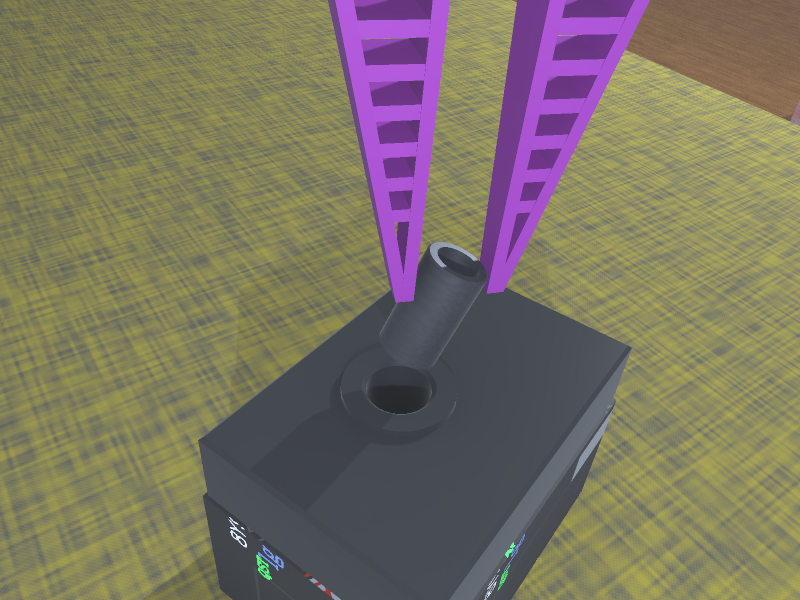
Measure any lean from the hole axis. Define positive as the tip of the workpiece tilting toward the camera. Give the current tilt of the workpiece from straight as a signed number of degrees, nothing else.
7
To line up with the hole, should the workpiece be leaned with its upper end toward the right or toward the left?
Its upper end should be leaned toward the left.
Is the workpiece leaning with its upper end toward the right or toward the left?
Its upper end is leaning toward the right.
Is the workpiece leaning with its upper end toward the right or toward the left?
Its upper end is leaning toward the right.
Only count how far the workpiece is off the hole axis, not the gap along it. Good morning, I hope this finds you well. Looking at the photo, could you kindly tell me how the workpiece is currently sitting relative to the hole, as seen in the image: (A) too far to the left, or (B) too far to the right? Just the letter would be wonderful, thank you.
B
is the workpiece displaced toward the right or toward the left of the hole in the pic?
toward the right
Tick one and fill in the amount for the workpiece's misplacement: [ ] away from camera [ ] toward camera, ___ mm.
Away from camera, 4 mm
